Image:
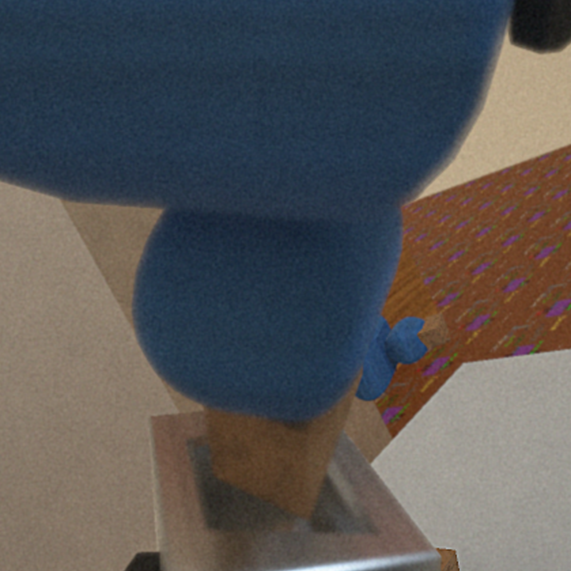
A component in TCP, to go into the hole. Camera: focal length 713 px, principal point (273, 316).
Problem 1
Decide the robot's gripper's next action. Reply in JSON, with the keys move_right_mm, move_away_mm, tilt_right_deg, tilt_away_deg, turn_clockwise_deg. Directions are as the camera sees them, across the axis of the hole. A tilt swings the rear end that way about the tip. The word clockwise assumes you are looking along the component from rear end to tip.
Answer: {"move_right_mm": -3.0, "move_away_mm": -0.6, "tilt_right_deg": 2, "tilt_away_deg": 16, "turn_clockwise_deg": -31}
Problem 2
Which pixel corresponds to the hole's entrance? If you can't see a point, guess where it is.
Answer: (265, 470)
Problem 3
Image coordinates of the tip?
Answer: (290, 435)
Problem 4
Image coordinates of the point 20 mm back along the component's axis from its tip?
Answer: (281, 283)
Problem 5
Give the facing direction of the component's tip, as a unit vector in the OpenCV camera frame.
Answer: [0.06, 0.86, 0.51]
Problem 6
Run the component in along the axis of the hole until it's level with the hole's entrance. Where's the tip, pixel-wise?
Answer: (290, 467)
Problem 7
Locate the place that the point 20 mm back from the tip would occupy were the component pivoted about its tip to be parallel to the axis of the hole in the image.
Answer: (287, 266)
